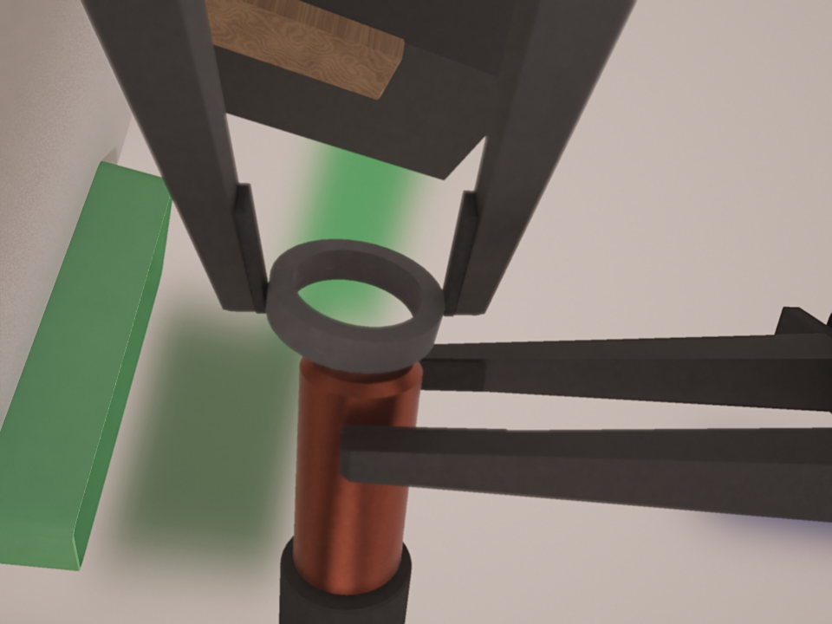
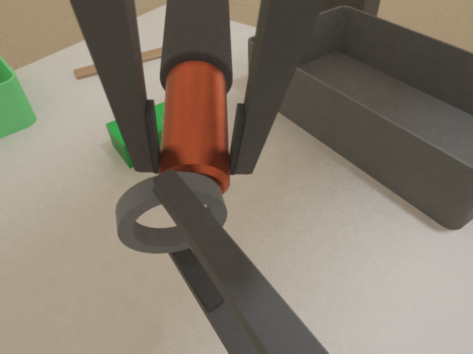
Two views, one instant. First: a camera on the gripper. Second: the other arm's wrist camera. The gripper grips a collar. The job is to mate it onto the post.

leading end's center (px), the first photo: (353, 316)
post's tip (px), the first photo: (362, 357)
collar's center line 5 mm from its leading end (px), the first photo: (357, 297)
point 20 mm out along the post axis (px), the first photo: (369, 265)
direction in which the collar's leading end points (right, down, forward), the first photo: [-0.22, 0.79, 0.57]
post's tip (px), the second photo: (194, 189)
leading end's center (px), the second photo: (170, 206)
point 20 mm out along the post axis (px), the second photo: (193, 243)
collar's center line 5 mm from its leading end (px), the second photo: (172, 218)
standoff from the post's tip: 5.5 mm
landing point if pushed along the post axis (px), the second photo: (171, 192)
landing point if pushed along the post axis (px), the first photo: (351, 339)

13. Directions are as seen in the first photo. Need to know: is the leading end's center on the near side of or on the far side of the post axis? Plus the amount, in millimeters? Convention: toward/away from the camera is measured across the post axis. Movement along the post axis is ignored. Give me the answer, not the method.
far side, 7.9 mm

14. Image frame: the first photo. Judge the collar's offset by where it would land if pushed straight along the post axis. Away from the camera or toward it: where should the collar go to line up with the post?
Toward it

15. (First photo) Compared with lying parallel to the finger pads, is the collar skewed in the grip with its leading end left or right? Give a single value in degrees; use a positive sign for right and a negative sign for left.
-9

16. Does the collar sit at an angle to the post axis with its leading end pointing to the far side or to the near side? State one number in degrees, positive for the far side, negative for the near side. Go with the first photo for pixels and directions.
12

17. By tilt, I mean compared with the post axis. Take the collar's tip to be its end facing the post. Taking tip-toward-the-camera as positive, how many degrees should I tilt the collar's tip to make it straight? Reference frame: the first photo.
12 degrees

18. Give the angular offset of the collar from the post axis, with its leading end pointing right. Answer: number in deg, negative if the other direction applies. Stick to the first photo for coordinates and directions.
-7

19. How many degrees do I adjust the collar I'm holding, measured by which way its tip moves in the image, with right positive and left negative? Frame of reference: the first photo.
7°

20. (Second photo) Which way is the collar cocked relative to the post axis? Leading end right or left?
left

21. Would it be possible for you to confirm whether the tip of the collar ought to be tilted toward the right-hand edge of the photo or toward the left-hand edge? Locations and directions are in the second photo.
It ought to be tilted toward the right-hand edge.
